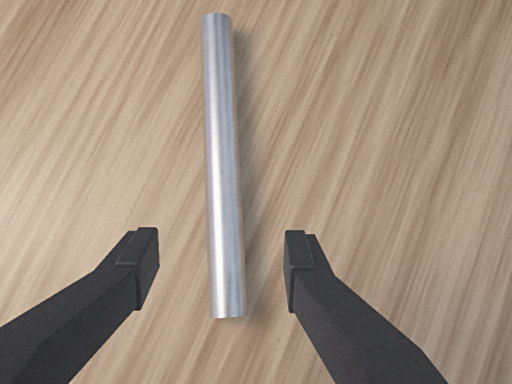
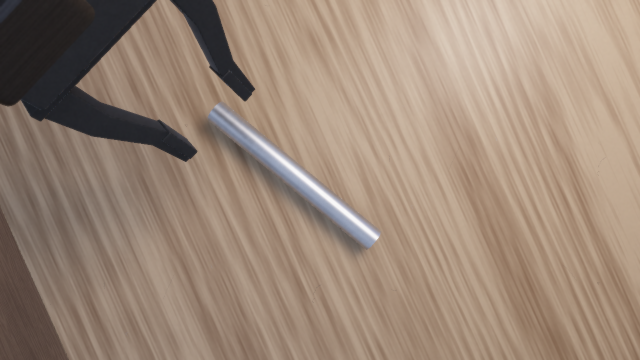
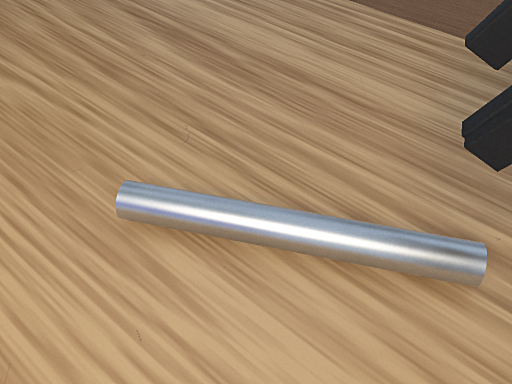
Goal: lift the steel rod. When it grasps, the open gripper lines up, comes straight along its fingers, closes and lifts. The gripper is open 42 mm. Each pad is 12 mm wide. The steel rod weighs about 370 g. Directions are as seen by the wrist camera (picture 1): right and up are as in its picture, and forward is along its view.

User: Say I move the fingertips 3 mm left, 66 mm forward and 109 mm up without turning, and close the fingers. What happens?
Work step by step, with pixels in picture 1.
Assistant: Open fingertips: [182, 5] and [269, 7]
Their height above the table: 50 mm
Way in: clear.
Between the pads: nothing. They close 32 mm short of it.
Answer: The fingers miss it, and close on air.

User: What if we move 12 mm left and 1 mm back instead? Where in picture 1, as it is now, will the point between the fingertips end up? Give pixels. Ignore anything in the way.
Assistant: [185, 249]

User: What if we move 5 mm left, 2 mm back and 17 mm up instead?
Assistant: [205, 200]

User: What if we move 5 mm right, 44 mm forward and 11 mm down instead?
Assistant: [241, 261]

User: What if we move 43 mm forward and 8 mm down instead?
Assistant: [229, 254]
